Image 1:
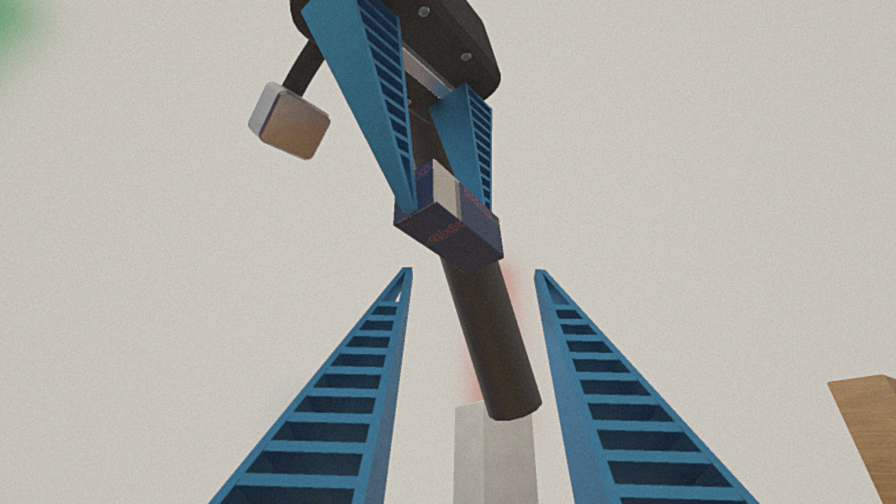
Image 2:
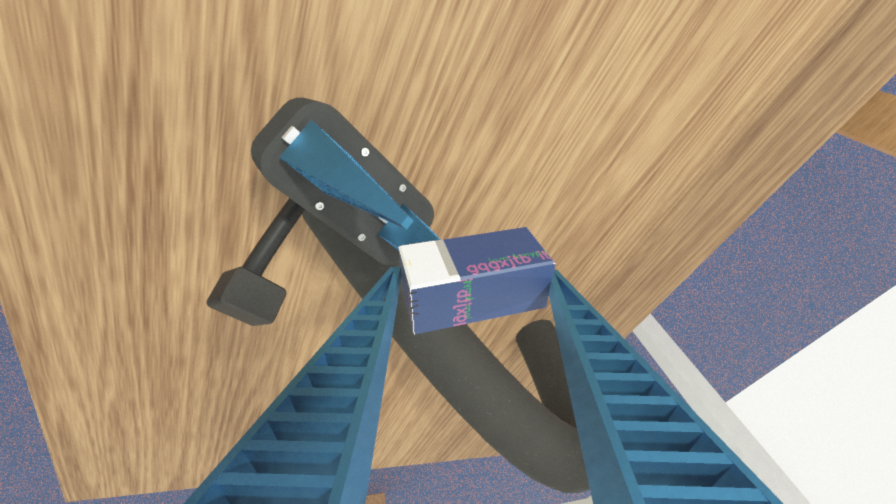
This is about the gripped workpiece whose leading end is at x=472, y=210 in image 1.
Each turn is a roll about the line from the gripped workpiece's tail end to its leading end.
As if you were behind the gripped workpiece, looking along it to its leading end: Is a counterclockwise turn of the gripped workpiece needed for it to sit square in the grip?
No

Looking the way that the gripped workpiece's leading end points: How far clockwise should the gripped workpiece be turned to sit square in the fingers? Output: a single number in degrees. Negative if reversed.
17

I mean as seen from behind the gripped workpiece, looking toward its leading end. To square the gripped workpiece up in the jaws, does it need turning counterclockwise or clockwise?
Clockwise

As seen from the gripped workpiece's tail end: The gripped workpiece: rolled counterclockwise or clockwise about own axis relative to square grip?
Counterclockwise

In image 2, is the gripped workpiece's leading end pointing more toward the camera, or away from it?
Away
